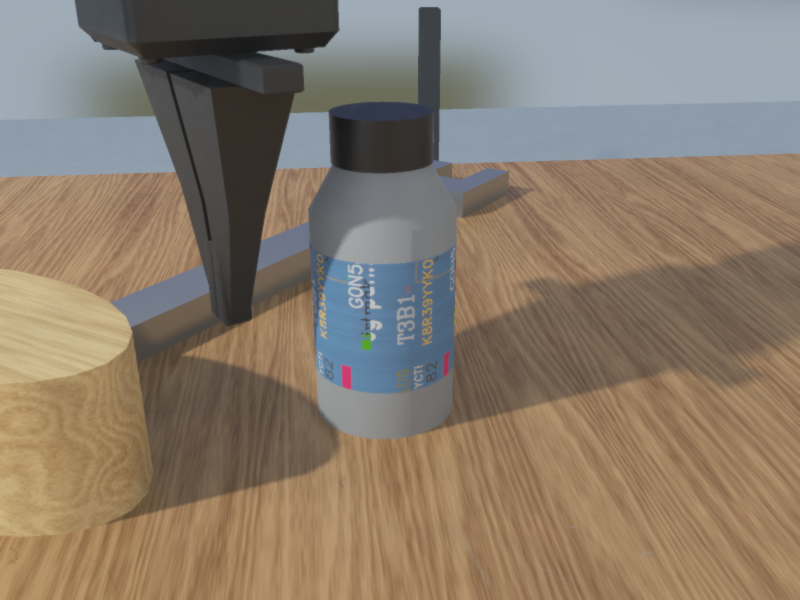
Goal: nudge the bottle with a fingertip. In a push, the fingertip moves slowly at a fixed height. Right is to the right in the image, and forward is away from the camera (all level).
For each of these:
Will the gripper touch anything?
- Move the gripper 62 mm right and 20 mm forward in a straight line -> Yes
